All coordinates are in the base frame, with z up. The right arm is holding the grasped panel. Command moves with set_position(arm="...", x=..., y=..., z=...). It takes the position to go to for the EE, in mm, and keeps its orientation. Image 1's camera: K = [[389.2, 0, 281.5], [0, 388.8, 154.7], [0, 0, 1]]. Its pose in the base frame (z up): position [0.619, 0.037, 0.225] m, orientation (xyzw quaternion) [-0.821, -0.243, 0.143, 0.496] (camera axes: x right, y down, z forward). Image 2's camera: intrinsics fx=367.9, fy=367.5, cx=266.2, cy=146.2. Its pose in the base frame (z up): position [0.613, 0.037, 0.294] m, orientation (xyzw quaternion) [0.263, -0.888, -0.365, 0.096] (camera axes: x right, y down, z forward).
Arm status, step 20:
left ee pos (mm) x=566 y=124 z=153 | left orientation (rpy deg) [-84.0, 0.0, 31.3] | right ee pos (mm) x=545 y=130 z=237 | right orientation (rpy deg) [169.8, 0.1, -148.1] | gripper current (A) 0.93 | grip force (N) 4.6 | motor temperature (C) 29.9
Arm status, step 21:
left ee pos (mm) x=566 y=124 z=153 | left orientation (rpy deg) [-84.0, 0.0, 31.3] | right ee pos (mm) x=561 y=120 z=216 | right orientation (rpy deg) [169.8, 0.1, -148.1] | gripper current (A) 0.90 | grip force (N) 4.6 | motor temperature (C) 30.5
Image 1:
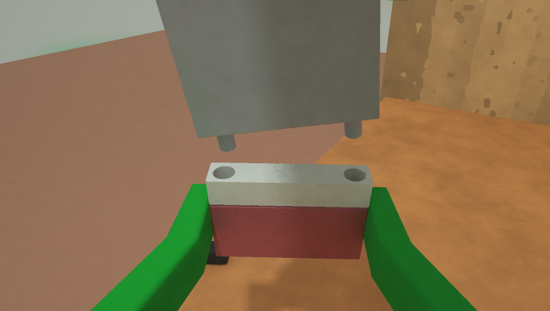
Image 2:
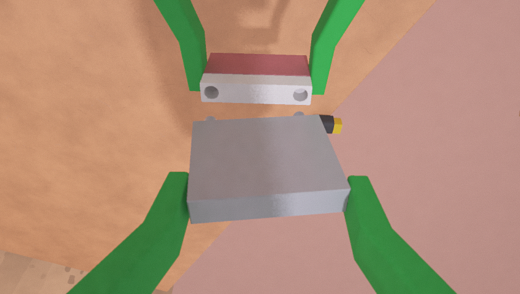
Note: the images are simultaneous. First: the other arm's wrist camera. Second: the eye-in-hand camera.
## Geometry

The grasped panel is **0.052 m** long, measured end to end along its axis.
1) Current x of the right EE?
561 mm
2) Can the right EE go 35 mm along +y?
set_position(arm="right", x=561, y=155, z=216)
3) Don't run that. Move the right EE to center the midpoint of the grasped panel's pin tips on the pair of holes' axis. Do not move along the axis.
set_position(arm="right", x=565, y=113, z=215)
